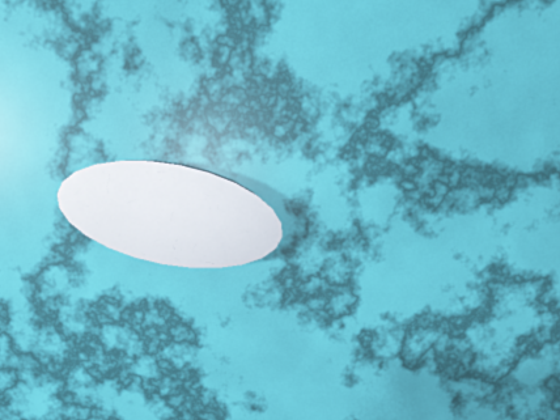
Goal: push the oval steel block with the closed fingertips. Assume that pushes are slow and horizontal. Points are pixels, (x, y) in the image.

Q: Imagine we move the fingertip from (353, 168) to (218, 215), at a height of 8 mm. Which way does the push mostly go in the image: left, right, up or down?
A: left

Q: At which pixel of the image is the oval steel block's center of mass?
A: (172, 212)

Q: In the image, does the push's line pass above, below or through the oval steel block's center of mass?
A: Below it

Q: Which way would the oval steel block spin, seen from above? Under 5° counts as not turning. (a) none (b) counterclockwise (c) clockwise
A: c
